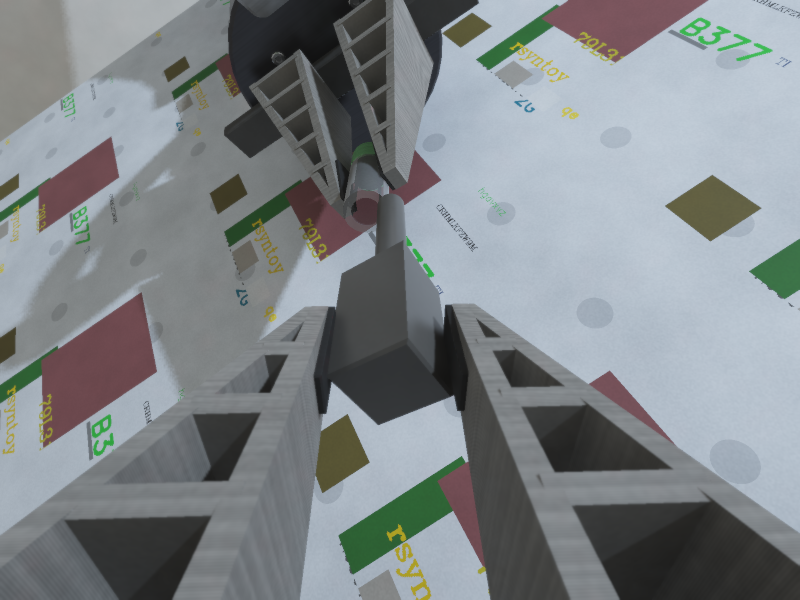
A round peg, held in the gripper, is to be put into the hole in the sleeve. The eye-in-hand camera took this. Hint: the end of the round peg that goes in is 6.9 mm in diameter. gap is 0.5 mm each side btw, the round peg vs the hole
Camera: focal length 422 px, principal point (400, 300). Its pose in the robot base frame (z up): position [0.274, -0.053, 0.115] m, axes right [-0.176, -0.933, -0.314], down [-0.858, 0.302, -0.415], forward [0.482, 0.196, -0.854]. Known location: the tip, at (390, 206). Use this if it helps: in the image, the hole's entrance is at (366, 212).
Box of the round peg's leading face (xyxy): [377, 193, 404, 218]
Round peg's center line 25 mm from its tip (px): (391, 257)
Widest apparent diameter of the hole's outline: 30 px
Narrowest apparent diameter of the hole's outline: 27 px
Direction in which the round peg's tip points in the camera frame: [-0.02, -0.61, 0.79]
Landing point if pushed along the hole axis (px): (390, 203)
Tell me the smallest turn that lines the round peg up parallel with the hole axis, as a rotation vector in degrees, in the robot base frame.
[0, 0, 1]
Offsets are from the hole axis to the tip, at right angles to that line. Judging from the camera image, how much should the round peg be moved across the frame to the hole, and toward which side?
6 mm toward the left
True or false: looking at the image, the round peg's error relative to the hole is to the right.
True
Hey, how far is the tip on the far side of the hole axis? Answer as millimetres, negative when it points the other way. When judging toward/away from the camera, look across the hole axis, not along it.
-3
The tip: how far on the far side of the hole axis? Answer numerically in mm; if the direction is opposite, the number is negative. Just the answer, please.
-3
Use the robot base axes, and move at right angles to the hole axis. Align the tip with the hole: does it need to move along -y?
No
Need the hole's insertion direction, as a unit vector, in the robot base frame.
[0.91, 0.00, -0.42]
